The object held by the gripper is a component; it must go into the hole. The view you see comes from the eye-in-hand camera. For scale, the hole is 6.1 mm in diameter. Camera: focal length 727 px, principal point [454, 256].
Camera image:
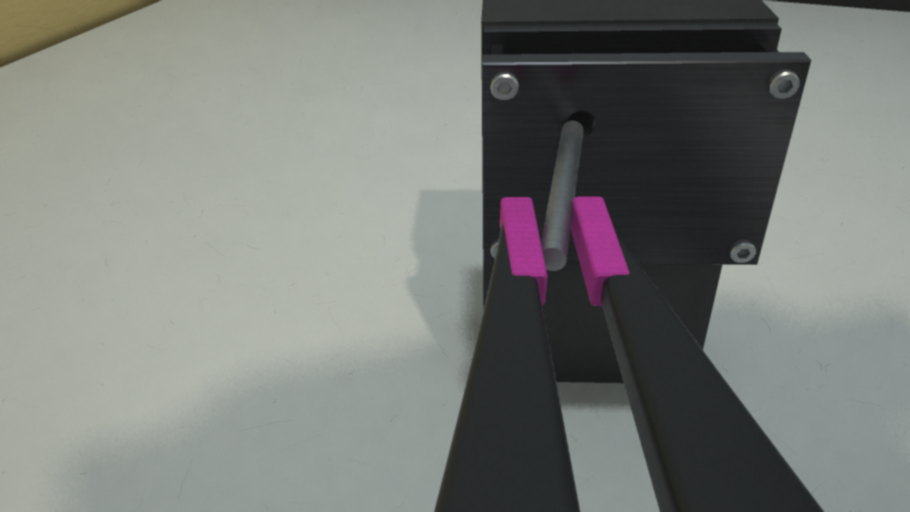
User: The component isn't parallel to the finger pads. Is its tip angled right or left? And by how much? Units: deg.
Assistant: right, 12°
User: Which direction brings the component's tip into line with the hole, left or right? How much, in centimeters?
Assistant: right, 0.23 cm
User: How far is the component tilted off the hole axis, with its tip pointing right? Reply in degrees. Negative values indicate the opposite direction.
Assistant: 8
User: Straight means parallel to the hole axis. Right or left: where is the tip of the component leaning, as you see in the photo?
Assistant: right
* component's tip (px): [572, 130]
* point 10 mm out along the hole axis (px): [584, 142]
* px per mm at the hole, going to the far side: 3.6
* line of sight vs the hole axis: 26°
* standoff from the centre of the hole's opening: 0.17 cm
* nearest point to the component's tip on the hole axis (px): [581, 127]
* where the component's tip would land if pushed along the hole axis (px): [572, 127]
